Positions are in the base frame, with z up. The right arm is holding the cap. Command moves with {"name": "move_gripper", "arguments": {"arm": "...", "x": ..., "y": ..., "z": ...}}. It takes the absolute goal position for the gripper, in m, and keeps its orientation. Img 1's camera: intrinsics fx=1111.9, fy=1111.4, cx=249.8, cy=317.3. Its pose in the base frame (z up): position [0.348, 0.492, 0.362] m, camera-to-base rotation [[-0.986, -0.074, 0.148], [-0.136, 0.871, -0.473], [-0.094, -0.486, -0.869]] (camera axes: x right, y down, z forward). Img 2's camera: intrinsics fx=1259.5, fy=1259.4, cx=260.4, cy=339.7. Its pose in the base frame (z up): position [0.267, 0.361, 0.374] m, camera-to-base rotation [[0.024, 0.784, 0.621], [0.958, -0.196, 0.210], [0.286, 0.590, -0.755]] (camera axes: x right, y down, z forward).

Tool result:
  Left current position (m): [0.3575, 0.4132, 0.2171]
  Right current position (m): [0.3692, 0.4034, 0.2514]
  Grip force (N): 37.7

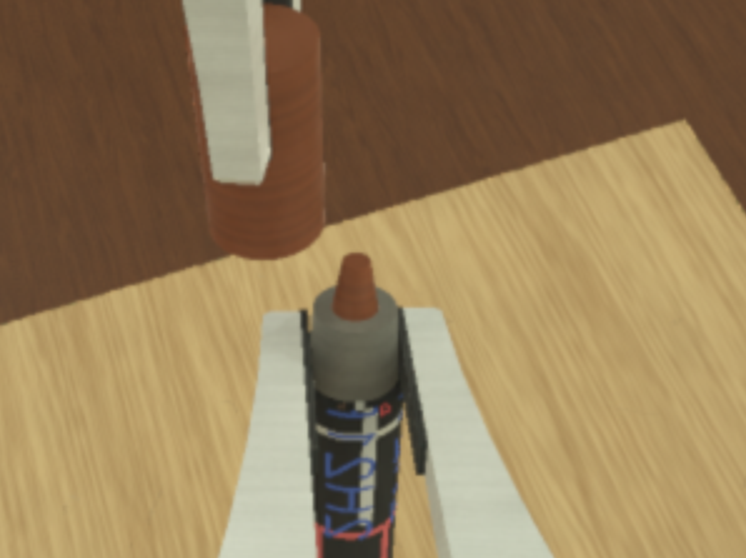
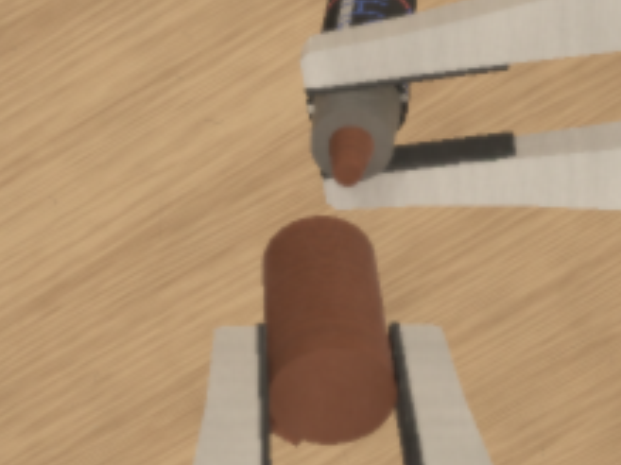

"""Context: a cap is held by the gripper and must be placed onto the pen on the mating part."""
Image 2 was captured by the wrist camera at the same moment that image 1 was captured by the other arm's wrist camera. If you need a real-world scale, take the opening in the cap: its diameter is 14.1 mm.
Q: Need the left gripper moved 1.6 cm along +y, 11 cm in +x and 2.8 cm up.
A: {"name": "move_gripper", "arguments": {"arm": "left", "x": 0.4675, "y": 0.4292, "z": 0.2451}}
